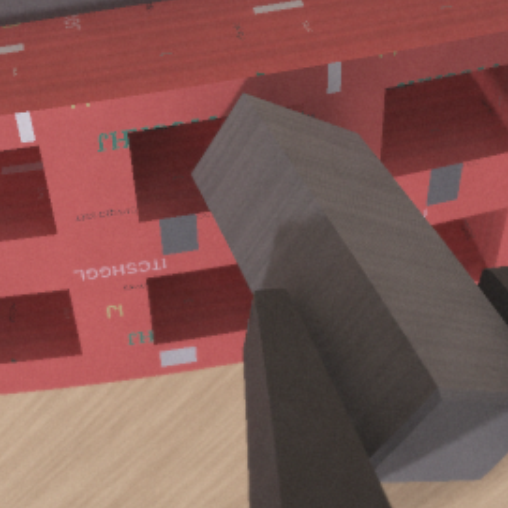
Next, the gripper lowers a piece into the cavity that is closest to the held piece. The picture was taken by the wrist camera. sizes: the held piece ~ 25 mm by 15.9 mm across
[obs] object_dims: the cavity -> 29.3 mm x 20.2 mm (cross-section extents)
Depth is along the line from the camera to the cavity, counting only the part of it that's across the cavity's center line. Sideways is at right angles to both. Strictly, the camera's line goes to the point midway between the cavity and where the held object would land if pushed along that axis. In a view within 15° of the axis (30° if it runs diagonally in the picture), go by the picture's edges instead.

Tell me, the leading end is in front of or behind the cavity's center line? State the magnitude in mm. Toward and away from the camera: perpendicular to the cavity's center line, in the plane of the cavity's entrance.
in front, 2.8 mm

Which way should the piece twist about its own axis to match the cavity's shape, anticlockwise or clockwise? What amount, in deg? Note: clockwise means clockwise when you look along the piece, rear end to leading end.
anticlockwise, 36 deg

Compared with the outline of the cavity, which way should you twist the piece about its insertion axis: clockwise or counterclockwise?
Twist it counterclockwise.

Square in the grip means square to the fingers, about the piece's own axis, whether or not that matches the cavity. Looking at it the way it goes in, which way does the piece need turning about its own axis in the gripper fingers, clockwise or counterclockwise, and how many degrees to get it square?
25° counterclockwise

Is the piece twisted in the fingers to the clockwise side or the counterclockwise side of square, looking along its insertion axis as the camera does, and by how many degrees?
the clockwise side, 25 degrees

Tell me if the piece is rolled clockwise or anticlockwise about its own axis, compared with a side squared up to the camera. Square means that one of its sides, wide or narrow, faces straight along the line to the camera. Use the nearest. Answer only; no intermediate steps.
anticlockwise

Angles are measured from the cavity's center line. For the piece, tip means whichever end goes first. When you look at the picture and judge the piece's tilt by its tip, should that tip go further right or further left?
The tip should go further right.

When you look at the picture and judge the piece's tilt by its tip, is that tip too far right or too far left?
The tip is too far left.

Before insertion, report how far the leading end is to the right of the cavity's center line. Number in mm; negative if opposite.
9.6

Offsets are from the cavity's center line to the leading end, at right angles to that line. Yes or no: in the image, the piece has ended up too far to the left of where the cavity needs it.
No

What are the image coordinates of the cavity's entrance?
(219, 165)

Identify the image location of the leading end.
(275, 150)

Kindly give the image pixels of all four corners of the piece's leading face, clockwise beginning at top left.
(242, 96), (348, 133), (303, 198), (196, 167)

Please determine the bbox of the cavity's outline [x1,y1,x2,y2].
[127, 103, 303, 222]

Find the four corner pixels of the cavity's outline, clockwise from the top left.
(127, 132), (303, 103), (301, 195), (139, 222)

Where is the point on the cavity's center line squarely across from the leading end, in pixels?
(223, 182)

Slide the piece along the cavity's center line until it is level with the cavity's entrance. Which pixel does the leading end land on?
(269, 134)
